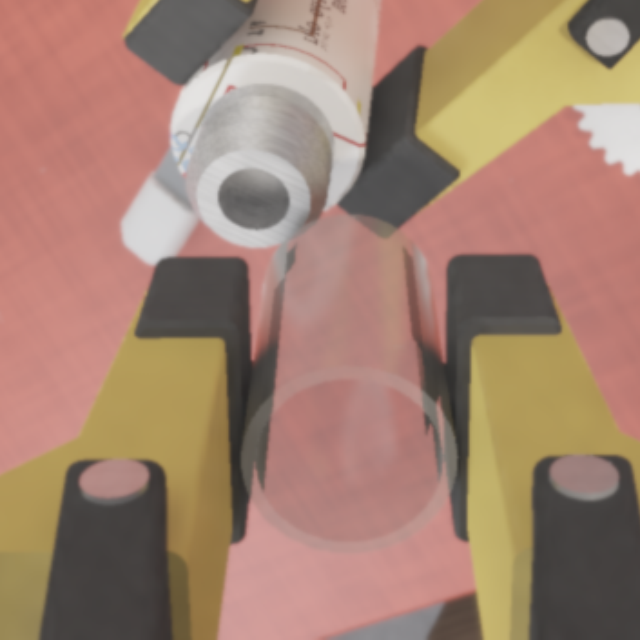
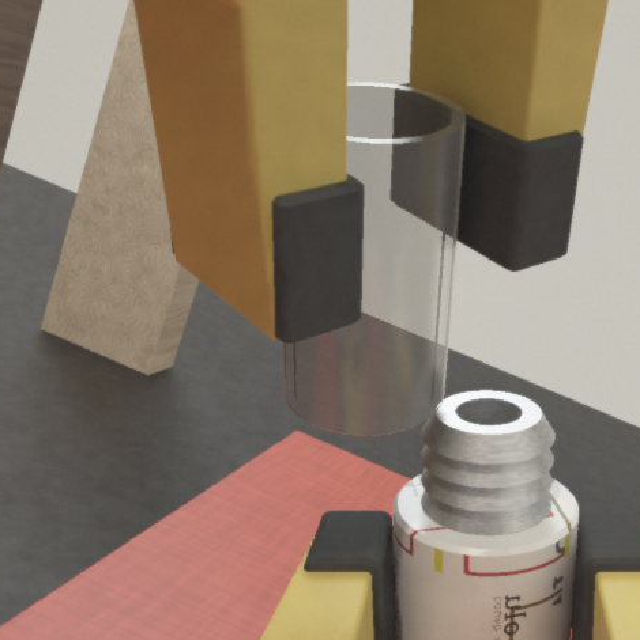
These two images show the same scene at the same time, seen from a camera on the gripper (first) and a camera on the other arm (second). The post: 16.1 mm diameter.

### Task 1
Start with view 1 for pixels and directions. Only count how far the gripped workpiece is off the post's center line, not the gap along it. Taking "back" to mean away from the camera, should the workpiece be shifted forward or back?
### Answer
forward

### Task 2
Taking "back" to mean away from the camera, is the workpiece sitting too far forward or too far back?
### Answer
too far back

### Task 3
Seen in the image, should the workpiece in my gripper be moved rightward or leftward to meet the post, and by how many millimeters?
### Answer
Leftward, 12.0 mm

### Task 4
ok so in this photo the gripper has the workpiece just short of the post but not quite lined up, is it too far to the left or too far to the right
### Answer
too far to the right

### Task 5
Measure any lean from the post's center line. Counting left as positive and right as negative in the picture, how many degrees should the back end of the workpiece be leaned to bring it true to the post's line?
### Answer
2°

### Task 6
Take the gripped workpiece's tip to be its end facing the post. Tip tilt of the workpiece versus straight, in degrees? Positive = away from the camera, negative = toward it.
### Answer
+11°
